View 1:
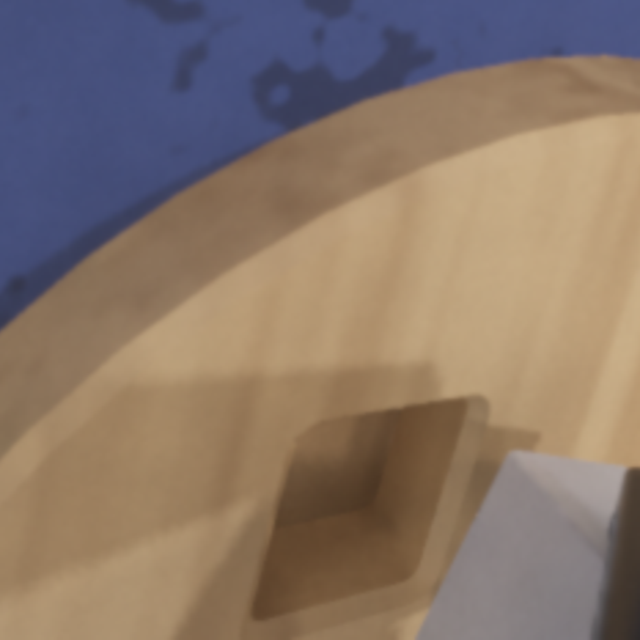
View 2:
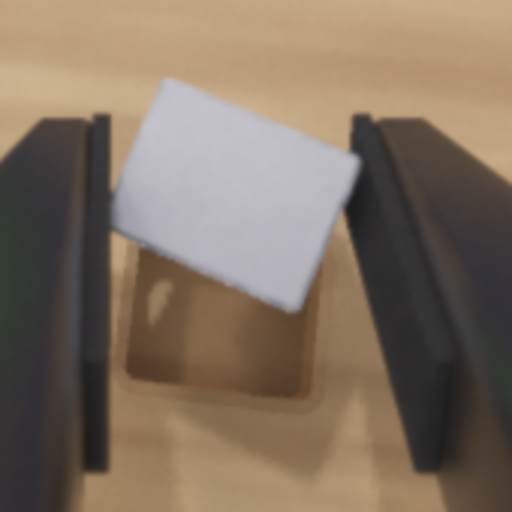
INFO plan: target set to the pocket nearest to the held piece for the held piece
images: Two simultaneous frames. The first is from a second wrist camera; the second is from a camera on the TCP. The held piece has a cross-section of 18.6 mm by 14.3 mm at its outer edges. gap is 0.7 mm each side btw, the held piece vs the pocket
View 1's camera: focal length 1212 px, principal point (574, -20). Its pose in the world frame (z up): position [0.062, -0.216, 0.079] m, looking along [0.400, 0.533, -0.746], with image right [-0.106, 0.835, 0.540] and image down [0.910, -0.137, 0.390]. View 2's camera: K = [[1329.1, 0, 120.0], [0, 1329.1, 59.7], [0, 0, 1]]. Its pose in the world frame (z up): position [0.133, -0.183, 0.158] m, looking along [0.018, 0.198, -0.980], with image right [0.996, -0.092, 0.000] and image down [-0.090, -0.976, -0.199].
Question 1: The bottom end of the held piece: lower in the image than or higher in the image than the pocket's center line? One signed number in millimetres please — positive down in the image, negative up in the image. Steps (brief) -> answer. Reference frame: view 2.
Leading end at (237, 212), pocket at (225, 316)
Gap along the axis ≈ 7.6 mm
Pushed straight in, it lands at (231, 219)
Its miss has a component of 97.5 px up in the image
Scale that way ≈ 9.34 px/mm
Offset = 97.5 / 9.34 = 10.4 mm
Answer: -10.4

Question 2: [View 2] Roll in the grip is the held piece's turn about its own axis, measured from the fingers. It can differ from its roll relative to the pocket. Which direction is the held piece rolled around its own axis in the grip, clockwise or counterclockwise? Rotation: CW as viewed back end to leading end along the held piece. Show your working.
Across its leading end, its midline runs from (159, 178) to (317, 247)
Square in the fingers, that would run from (152, 213) to (324, 212)
So it's rolled about 24° clockwise
Answer: Clockwise

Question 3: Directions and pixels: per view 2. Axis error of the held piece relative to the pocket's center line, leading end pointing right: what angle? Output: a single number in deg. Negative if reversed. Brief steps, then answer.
Leading end at (237, 212)
20 mm back along its center line: (231, 196)
If it were straight, that would be at (257, 193)
The difference has a component of 25.8 px left
At about 11.28 px/mm, that's 25.8 / 11.28 = 2.3 mm
Its back end leans asin(2.3 / 20) = 7° that way, so its leading end points right
Answer: +7

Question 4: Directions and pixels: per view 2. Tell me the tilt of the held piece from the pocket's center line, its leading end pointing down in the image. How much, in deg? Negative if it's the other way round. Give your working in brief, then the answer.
Leading end at (237, 212)
20 mm back along its center line: (231, 196)
If it were straight, that would be at (257, 193)
The difference has a component of 2.6 px down in the image
At about 11.28 px/mm, that's 2.6 / 11.28 = 0.2 mm
Its back end leans asin(0.2 / 20) = 1° that way, so its leading end points up in the image
Answer: -1

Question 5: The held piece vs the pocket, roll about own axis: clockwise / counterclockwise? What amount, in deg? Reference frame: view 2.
Clockwise, 17 degrees

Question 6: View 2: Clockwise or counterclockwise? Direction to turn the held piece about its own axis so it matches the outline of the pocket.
Counterclockwise
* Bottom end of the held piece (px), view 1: (520, 555)
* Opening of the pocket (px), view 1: (368, 519)
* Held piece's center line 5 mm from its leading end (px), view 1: (552, 596)
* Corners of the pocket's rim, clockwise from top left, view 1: (307, 436), (480, 405), (421, 590), (252, 638)
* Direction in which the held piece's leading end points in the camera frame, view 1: [-0.55, -0.28, 0.79]
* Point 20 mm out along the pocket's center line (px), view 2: (242, 314)
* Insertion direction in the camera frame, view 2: [0.00, 0.20, 0.98]
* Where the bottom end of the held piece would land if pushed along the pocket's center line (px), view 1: (476, 490)

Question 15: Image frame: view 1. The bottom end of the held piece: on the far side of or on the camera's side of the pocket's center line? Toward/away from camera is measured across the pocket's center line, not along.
Far side

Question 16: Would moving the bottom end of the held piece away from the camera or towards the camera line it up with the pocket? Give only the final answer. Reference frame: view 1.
Towards

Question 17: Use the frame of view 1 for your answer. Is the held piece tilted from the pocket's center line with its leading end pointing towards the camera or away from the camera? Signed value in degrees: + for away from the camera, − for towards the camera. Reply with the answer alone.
+6
